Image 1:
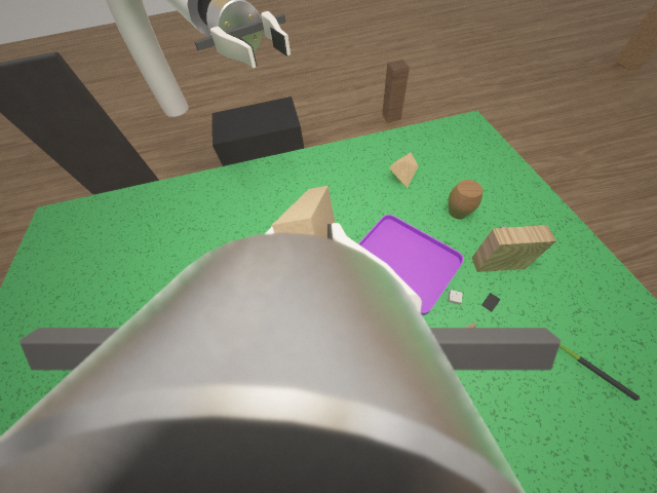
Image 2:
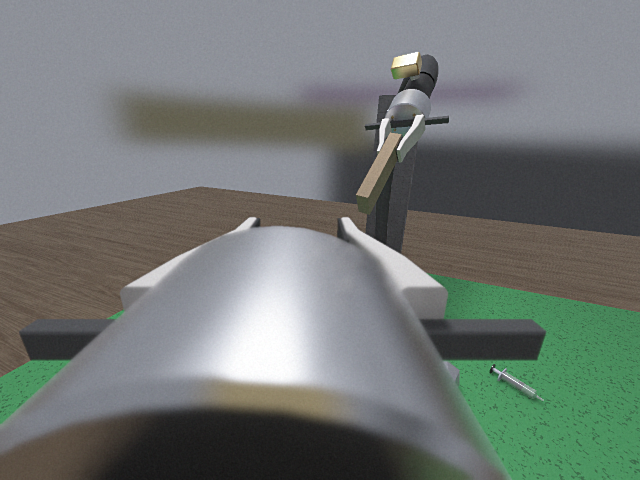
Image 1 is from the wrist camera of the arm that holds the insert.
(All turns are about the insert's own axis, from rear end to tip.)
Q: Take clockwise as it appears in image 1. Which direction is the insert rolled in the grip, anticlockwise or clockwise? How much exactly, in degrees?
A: anticlockwise, 11°
